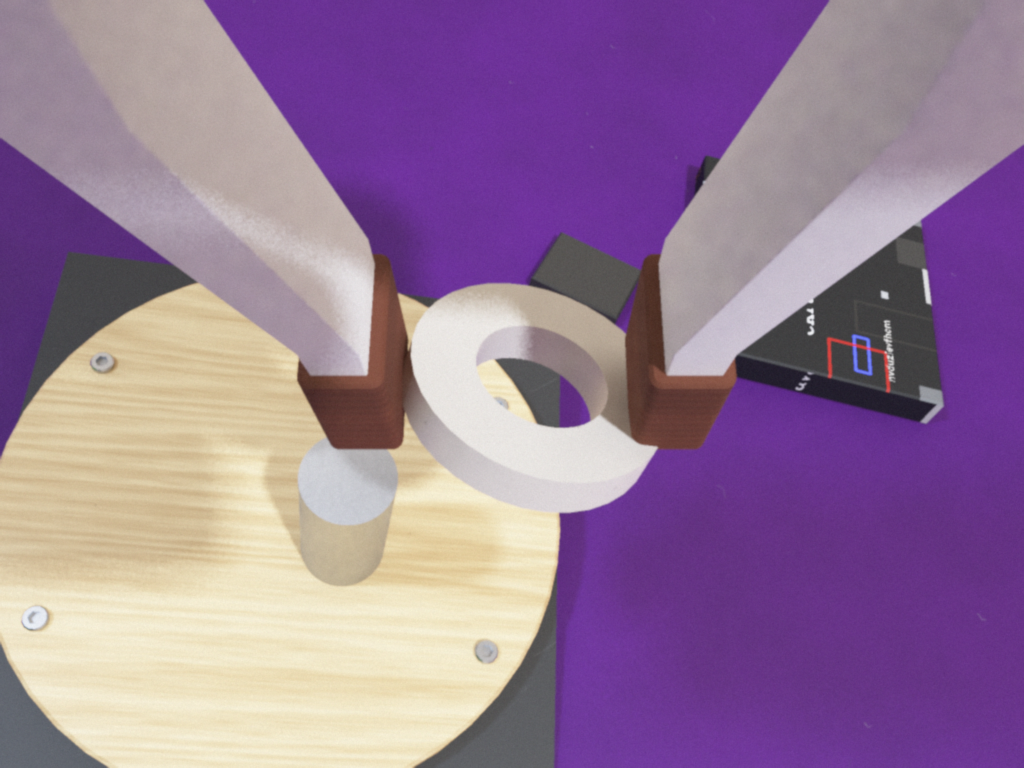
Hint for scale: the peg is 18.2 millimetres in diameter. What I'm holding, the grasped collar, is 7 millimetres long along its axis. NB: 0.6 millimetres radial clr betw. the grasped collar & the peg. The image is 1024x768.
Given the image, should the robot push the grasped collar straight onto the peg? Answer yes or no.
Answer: No. Swing the grasped collar's back end 4 degrees left and 18 degrees towards the camera, pivoting on its leading end. Shift the grasped collar 25.1 mm left. Then push it straight on.
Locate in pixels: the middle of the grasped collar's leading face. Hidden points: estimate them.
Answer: (527, 406)
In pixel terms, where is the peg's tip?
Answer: (348, 477)
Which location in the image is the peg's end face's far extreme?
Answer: (361, 434)
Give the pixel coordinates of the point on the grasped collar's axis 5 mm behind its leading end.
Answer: (538, 383)
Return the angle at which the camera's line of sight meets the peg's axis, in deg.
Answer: 21
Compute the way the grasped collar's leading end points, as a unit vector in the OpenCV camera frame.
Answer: [-0.30, 0.67, 0.67]
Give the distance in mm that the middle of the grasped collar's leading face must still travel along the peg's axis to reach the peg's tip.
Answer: 46.4 mm
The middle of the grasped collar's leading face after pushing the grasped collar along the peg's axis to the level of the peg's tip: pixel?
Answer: (479, 512)
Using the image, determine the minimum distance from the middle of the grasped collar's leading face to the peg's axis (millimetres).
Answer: 25.1
